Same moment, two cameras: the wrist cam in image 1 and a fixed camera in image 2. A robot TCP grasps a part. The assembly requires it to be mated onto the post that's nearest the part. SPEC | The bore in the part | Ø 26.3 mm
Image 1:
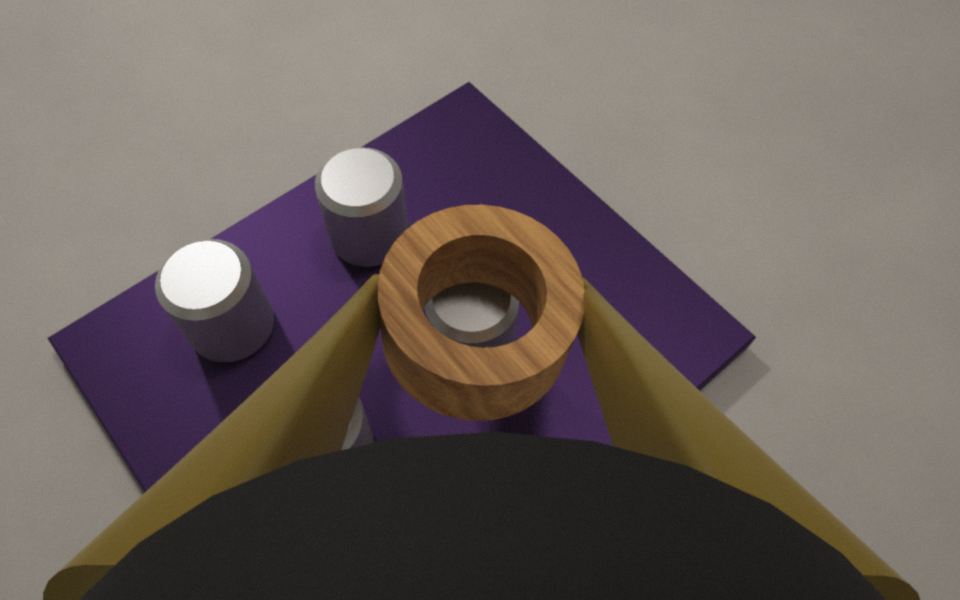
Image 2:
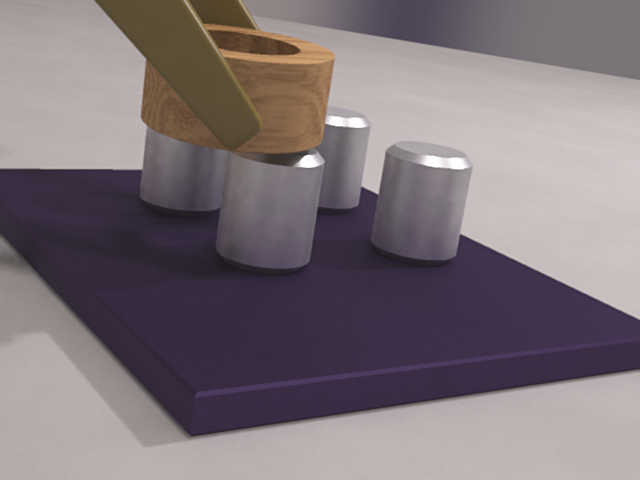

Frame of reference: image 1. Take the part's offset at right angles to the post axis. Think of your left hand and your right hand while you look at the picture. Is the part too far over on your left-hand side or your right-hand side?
It's too far over on the right-hand side.
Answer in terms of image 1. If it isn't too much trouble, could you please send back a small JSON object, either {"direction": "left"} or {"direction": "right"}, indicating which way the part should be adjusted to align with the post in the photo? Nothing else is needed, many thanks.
{"direction": "left"}
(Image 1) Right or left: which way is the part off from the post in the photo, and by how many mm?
Right, 1.0 mm
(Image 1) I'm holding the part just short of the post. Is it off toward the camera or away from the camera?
It's off toward the camera.
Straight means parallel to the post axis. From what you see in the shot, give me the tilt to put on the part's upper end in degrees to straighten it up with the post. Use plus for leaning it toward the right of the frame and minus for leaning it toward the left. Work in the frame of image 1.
-4°
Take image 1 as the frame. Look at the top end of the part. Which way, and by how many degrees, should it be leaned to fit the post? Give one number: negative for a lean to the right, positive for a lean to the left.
+4°
